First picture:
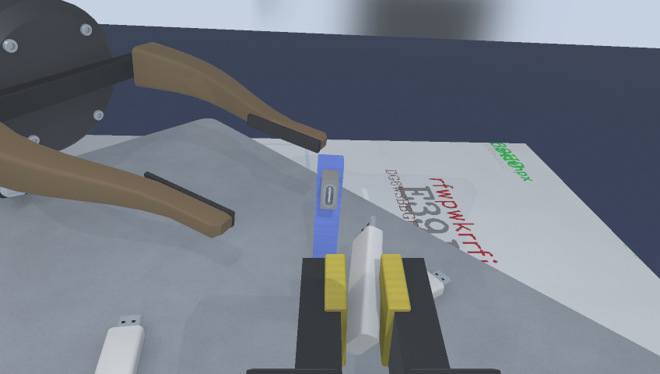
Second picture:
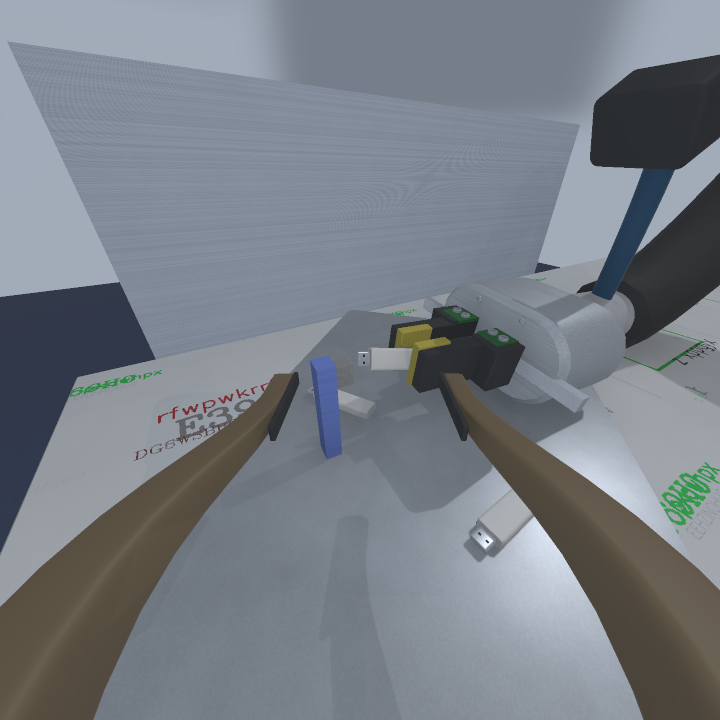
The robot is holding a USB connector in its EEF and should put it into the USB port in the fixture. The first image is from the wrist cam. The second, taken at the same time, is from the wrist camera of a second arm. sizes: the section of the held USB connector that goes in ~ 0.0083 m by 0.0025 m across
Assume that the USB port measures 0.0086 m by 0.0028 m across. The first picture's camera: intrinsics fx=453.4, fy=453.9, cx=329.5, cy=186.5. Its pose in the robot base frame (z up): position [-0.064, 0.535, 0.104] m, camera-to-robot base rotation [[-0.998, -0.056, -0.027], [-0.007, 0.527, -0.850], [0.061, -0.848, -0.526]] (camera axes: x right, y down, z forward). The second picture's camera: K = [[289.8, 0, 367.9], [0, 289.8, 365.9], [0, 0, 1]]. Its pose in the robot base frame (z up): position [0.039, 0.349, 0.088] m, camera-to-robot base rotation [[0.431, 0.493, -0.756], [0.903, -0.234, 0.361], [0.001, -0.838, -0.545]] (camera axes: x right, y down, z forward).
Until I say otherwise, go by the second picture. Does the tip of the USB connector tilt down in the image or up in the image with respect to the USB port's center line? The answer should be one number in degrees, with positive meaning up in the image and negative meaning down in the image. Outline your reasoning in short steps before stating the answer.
Tip at (357, 359)
30 mm back along its center line: (405, 359)
If it were straight, that would be at (405, 347)
The difference has a component of 11.6 px down in the image
At about 1.74 px/mm, that's 11.6 / 1.74 = 6.7 mm
Its back end leans asin(6.7 / 30) = 13° that way, so its tip points up in the image
So: 13
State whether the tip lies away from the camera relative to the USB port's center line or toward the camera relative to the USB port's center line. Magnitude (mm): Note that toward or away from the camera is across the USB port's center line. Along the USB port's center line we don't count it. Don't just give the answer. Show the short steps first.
The second picture: tip at (357, 359), USB port at (351, 370)
The first picture: tip at (368, 221), USB port at (329, 195)
Let g be the gap along the axis, d the offset away from the second picture's camera, and s the offset downward in the second picture
s ≈ -4.9 mm
In the second picture it looks 4.6 mm out along the axis: 0.95 g - 0.3 d - 0.01 s = 4.6
In the first picture it looks 14.5 mm across the axis (right is positive): 0.79 d - 0.61 s = 14.5
Solving: g = 9.4 mm, d = 14.6 mm
So: 14.6 mm away
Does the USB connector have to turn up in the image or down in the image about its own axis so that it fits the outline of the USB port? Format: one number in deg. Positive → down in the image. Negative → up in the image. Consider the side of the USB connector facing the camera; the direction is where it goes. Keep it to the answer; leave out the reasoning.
27
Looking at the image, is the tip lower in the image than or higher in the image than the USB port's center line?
Higher
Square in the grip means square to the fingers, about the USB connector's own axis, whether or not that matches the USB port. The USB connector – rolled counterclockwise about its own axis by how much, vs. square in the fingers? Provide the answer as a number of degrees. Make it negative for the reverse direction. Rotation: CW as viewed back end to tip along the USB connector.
-29
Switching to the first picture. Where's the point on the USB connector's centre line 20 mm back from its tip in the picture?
(365, 266)
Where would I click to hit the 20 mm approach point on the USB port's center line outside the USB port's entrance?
(328, 227)
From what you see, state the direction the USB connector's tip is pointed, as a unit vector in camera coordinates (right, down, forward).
[0.11, -0.68, 0.72]
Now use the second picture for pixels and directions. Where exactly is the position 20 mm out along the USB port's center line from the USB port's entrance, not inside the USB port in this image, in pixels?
(388, 361)
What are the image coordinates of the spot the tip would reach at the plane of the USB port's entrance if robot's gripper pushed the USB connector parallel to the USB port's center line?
(340, 363)
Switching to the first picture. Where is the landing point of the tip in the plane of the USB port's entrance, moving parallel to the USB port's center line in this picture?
(367, 207)
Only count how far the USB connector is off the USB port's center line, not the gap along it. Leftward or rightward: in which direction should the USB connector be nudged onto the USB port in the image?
Leftward
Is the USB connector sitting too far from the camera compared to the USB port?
Yes
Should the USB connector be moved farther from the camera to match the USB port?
No
